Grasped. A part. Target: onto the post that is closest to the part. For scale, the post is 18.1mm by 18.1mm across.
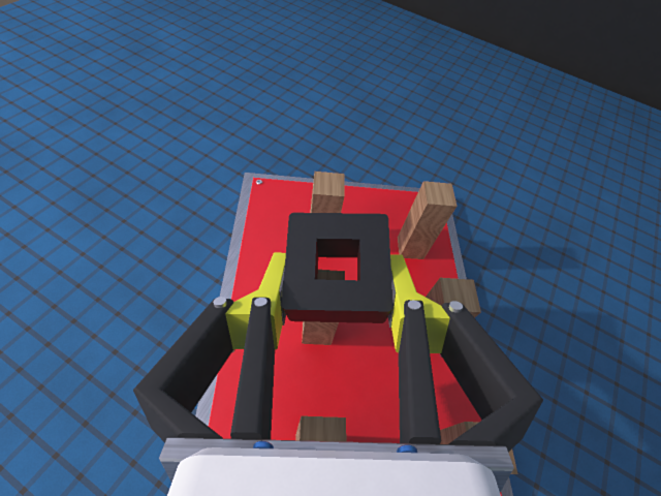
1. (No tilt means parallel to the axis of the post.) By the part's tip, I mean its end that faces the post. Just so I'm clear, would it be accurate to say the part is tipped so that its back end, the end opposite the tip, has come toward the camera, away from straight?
Yes

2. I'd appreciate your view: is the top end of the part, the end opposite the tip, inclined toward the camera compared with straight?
Yes

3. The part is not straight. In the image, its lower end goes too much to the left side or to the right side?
right

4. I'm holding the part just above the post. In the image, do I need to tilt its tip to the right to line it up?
No

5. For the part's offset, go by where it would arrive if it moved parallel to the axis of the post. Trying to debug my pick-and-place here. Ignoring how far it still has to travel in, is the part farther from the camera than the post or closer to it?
Farther

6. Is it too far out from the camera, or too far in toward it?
Too far out from the camera, 2 mm.

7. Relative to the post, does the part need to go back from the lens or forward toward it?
Forward toward the lens, 2 mm.

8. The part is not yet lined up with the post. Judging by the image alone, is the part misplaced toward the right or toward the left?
Toward the right

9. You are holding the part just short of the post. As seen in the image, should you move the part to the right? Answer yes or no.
No

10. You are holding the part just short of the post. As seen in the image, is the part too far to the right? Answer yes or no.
Yes
